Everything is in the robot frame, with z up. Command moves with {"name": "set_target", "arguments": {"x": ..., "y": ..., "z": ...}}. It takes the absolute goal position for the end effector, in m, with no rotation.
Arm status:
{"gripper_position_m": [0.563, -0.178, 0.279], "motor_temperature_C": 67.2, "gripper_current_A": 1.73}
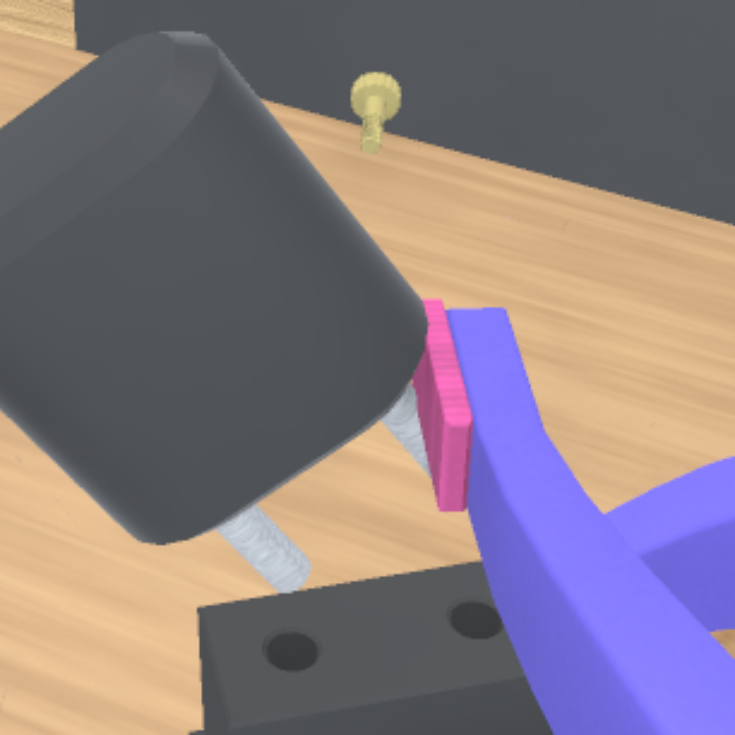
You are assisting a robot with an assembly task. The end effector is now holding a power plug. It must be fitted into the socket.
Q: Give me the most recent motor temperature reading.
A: 67.2 C
